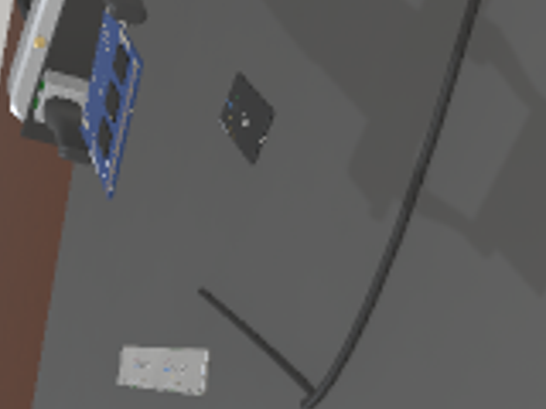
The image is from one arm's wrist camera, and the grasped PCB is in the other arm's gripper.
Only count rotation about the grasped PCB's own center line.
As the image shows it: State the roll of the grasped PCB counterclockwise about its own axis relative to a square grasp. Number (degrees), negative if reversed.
+8
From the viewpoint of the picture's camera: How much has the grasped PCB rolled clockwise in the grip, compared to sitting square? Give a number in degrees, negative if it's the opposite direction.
-8
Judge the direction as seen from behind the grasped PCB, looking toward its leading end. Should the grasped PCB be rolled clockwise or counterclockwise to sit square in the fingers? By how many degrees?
counterclockwise, 8°
